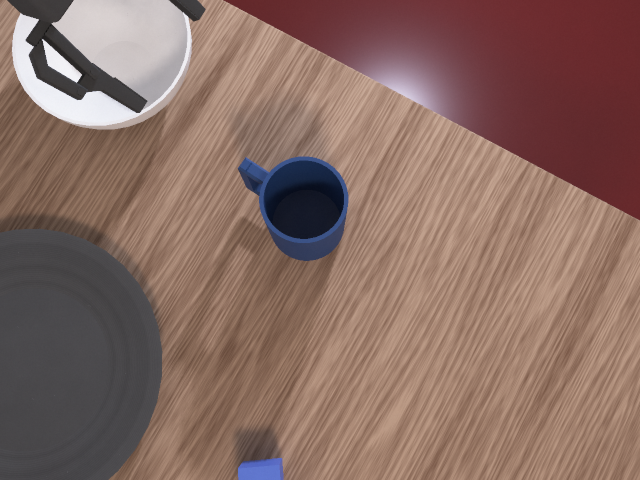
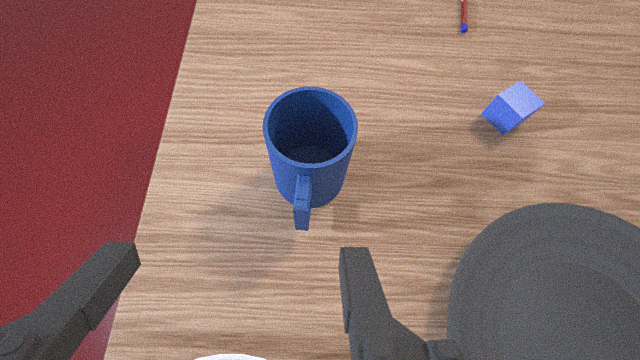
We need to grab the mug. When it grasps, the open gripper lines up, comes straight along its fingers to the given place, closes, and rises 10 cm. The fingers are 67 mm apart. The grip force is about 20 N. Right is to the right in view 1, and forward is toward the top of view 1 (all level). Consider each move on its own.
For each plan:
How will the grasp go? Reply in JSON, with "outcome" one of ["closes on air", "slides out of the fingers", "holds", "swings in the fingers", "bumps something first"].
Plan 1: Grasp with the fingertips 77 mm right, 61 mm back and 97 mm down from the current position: {"outcome": "bumps something first"}
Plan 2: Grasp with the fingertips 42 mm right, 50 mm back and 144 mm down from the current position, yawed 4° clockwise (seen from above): {"outcome": "holds"}
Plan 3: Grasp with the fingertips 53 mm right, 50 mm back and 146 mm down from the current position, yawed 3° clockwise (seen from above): {"outcome": "holds"}
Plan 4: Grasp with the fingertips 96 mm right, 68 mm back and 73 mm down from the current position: {"outcome": "closes on air"}
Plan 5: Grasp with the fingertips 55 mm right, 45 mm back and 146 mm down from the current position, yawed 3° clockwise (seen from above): {"outcome": "holds"}
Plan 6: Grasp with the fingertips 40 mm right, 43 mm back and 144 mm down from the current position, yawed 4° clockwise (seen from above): {"outcome": "holds"}
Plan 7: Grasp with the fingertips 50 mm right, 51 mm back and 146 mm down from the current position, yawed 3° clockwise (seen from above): {"outcome": "holds"}
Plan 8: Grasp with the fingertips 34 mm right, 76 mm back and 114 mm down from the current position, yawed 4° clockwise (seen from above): {"outcome": "bumps something first"}
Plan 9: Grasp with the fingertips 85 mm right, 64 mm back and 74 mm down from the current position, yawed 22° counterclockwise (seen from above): {"outcome": "closes on air"}
